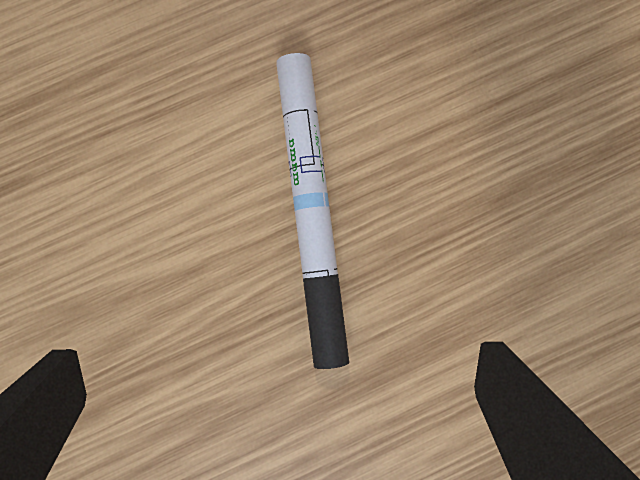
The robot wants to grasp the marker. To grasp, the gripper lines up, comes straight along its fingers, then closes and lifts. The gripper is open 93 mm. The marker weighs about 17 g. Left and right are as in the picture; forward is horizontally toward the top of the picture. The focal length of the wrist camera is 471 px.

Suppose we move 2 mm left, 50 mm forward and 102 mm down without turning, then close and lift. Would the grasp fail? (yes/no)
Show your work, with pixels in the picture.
Open fingertips: [186, 210] and [390, 208]
Their height above the table: 7 mm
Way in: clear.
The fingers overlap it by 13 mm from their tips.
Width at the pads: 15 mm
Once gripped, the pads press on it head-on.
Weight: about 17 g
Center of mass: [312, 211]
The pads can hold that.
Answer: no

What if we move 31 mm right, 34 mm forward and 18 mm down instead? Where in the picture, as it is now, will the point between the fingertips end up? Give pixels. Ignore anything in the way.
[398, 229]

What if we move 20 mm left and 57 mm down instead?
[235, 333]

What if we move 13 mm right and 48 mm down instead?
[328, 337]

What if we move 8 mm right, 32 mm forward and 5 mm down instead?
[314, 236]

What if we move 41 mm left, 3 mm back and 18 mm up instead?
[64, 407]
